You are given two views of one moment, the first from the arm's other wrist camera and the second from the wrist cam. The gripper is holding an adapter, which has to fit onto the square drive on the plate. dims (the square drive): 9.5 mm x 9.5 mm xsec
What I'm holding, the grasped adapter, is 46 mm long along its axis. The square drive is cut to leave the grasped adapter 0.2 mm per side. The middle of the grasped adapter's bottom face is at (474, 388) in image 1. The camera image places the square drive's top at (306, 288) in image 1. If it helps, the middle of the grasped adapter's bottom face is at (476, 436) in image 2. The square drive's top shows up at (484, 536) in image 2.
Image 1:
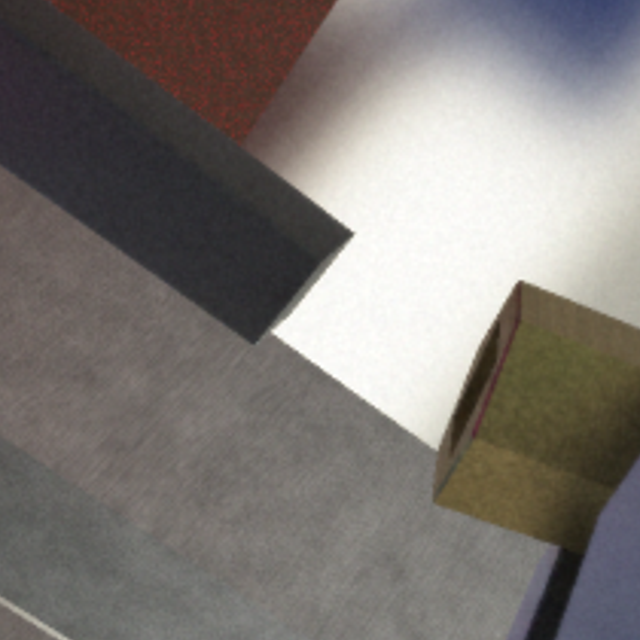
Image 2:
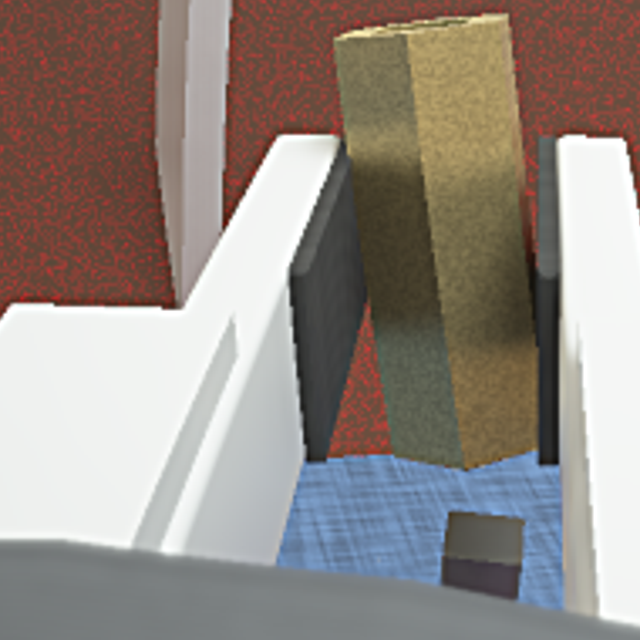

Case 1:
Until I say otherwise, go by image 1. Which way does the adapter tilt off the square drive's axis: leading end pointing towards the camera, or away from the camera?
towards
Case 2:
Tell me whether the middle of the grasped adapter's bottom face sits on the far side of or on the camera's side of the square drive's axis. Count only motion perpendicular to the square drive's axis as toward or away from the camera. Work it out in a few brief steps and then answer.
Image 1: leading end at (474, 388), square drive at (306, 288)
Image 2: leading end at (476, 436), square drive at (484, 536)
Let g be the gap along the axis, d the offset away from image 1's camera, and s the offset downward in image 1
s ≈ -1.6 mm
In image 1 it looks 14.9 mm out along the axis: 1.0 g + 0.06 d = 14.9
In image 2 it looks 11.3 mm out along the axis: 0.8 g + 0.56 d - 0.23 s = 11.3
Solving: g = 15.0 mm, d = -1.9 mm
=> camera's side
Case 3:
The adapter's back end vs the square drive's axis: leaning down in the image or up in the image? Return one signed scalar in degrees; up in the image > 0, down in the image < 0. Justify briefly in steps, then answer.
Leading end at (474, 388)
10 mm back along its center line: (588, 431)
If it were straight, that would be at (572, 460)
The difference has a component of 33.4 px up in the image
At about 11.96 px/mm, that's 33.4 / 11.96 = 2.8 mm
Its back end leans asin(2.8 / 10) = 16° that way, so its leading end points down in the image
=> 16
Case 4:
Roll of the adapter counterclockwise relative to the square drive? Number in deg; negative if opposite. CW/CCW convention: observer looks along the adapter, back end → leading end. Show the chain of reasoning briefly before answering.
Across its leading end, its midline runs from (433, 476) to (517, 297)
Matched to the square drive, that would run from (433, 474) to (517, 299)
So it's rolled about 2° clockwise
=> -2
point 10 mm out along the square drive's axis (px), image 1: (410, 364)
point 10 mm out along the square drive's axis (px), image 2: (491, 469)
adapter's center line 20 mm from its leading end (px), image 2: (452, 267)
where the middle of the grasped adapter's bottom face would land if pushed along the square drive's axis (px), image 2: (465, 540)
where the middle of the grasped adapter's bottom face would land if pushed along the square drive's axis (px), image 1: (318, 272)
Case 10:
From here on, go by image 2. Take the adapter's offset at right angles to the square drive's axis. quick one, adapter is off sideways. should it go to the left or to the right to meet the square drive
to the right
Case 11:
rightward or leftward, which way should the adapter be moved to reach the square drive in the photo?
rightward
